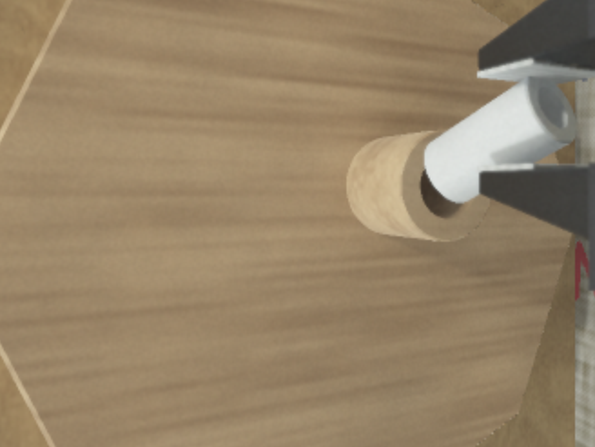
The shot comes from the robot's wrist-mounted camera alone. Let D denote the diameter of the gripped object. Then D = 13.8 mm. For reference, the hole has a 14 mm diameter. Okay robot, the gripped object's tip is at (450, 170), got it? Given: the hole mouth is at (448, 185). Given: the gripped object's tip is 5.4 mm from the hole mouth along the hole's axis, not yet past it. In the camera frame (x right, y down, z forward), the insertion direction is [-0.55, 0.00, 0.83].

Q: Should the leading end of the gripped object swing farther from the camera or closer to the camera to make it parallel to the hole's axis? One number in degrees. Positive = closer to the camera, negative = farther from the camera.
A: -15

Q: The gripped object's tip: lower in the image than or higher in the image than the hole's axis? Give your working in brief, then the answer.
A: Leading end at (450, 170), hole at (448, 185)
Gap along the axis ≈ 5.4 mm
Pushed straight in, it lands at (435, 171)
Its miss has a component of 14.3 px up in the image
Scale that way ≈ 4.83 px/mm
Offset = 14.3 / 4.83 = 3.0 mm
=> higher

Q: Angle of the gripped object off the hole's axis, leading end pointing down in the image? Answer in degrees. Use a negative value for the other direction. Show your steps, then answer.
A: Leading end at (450, 170)
20 mm back along its center line: (525, 124)
If it were straight, that would be at (513, 168)
The difference has a component of 44.6 px up in the image
At about 5.65 px/mm, that's 44.6 / 5.65 = 7.9 mm
Its back end leans asin(7.9 / 20) = 23° that way, so its leading end points down in the image
=> 23

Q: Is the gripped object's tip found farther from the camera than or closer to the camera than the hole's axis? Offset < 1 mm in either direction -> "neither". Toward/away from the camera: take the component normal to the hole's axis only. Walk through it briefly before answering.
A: Leading end at (450, 170), hole at (448, 185)
Gap along the axis ≈ 5.4 mm
Pushed straight in, it lands at (435, 171)
Its miss has a component of 12.6 px closer to the camera
Scale that way ≈ 4.05 px/mm
Offset = 12.6 / 4.05 = 3.1 mm
=> closer
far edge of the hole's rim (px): (476, 184)
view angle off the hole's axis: 33°
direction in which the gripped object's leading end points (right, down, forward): [-0.68, 0.40, 0.62]
